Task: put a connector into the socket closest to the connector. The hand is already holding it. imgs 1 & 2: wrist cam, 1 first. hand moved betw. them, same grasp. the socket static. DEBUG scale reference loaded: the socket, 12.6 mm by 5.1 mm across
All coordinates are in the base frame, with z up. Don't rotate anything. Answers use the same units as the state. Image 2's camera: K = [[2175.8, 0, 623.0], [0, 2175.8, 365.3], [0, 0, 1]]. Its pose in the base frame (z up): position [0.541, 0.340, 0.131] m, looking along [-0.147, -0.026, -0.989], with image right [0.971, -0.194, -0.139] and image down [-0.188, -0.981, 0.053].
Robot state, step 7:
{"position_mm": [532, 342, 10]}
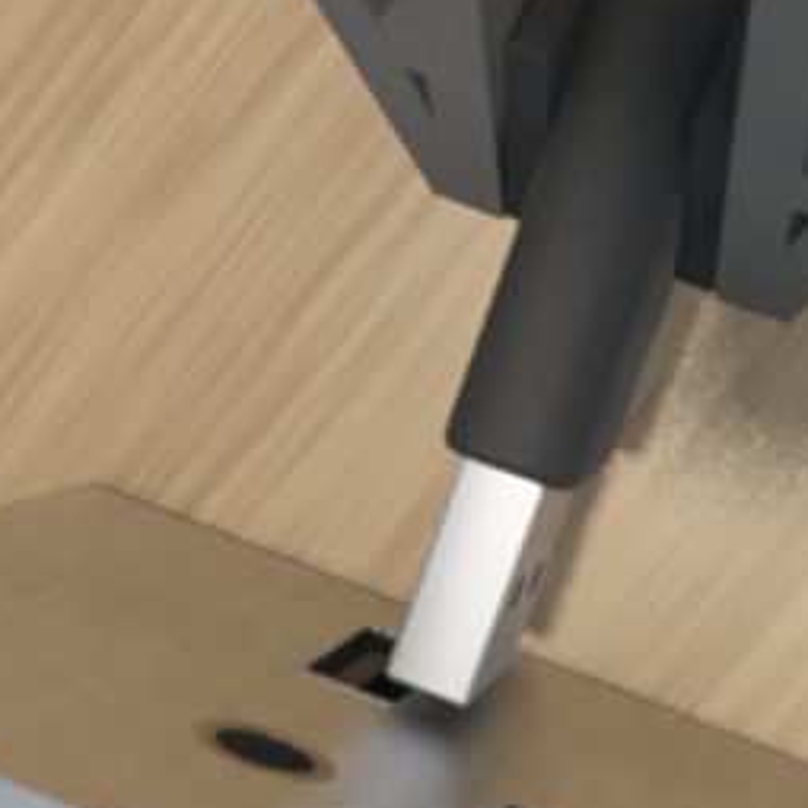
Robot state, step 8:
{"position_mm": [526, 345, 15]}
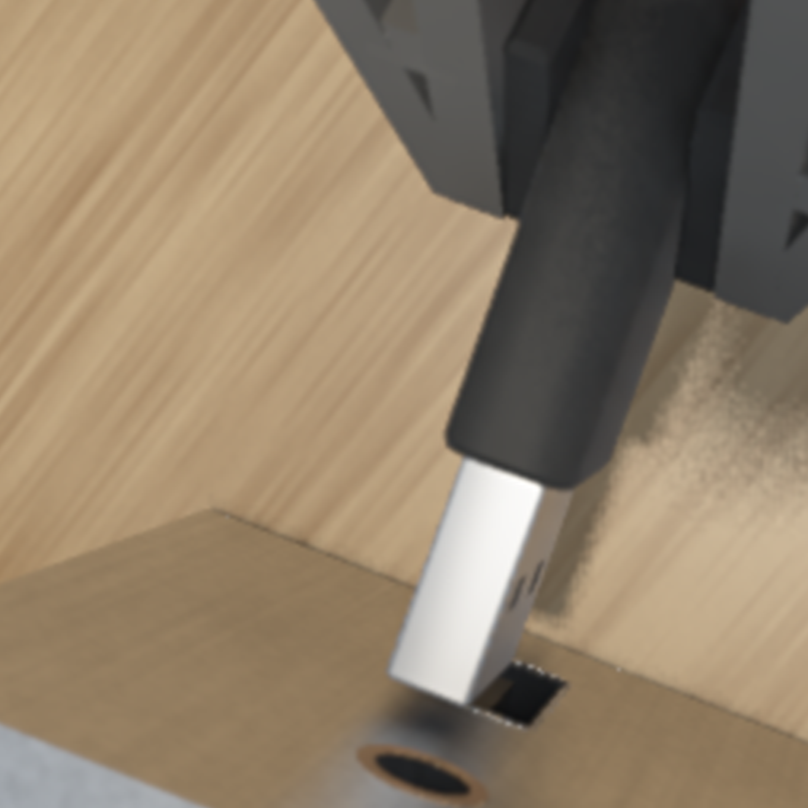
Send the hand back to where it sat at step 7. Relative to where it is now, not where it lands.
[6, -3, -5]
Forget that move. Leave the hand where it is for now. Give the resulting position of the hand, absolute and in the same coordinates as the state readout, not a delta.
[526, 345, 15]
